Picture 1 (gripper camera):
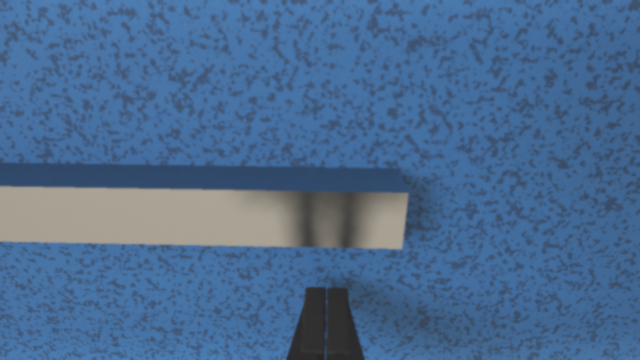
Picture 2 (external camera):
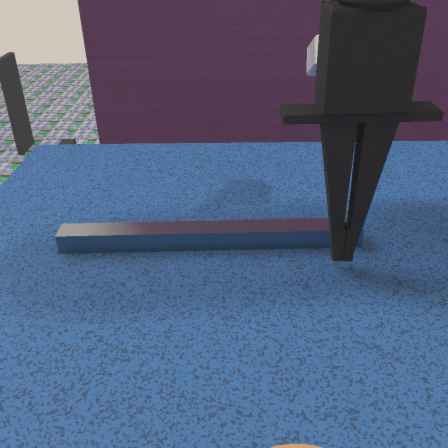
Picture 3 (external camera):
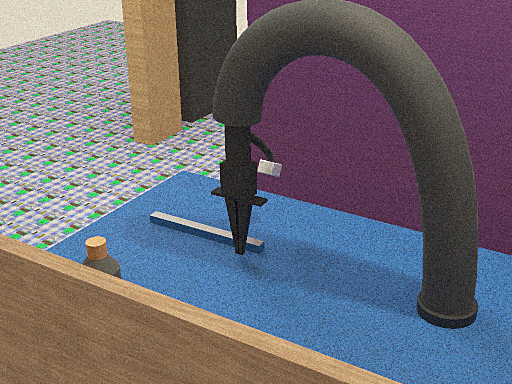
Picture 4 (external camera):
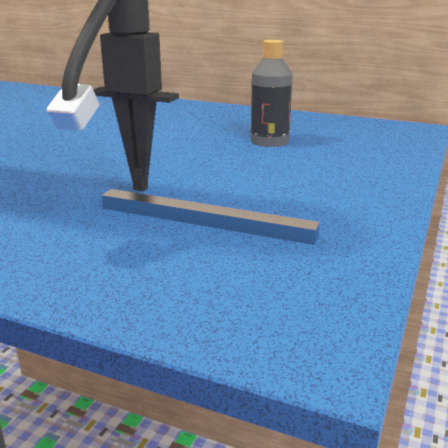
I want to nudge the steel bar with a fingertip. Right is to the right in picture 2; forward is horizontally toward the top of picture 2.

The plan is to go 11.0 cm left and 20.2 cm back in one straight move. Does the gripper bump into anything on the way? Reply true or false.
false
